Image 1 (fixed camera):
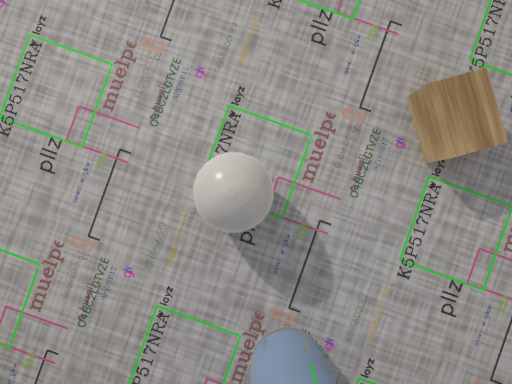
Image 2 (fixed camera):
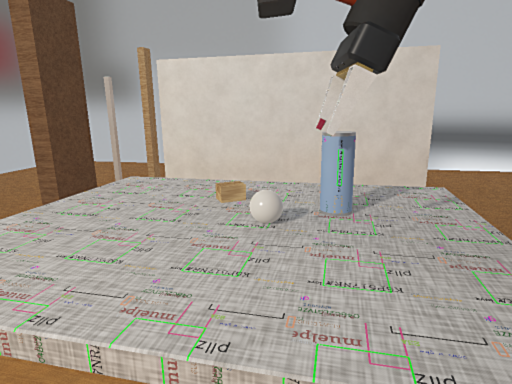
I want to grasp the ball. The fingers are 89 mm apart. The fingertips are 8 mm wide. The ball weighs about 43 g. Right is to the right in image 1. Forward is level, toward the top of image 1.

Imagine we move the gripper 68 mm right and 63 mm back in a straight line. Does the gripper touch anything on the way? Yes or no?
No
